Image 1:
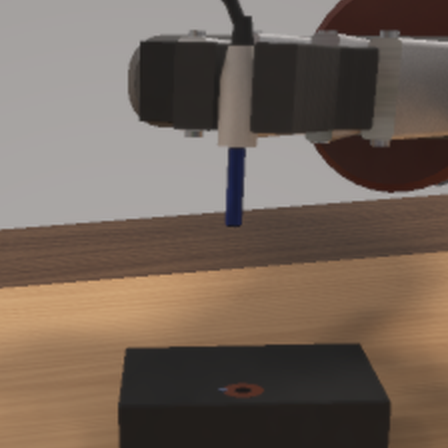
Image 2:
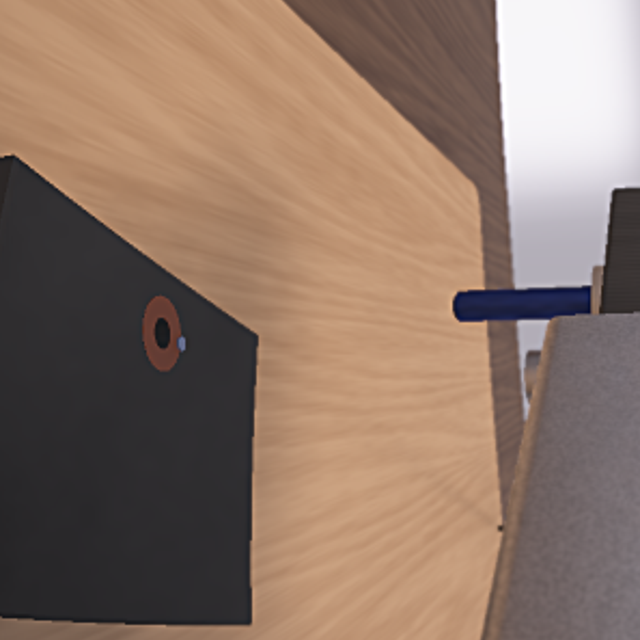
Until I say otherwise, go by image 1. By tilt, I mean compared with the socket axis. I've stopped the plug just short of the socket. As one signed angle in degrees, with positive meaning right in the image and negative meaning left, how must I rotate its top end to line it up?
-2°
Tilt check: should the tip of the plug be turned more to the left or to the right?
right
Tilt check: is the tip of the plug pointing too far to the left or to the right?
left
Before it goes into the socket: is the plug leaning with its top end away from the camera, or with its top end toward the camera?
away
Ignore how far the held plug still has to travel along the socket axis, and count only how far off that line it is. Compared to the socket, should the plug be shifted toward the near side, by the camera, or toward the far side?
Toward the far side, 2 mm.
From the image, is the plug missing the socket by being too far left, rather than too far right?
Yes
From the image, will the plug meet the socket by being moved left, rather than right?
No
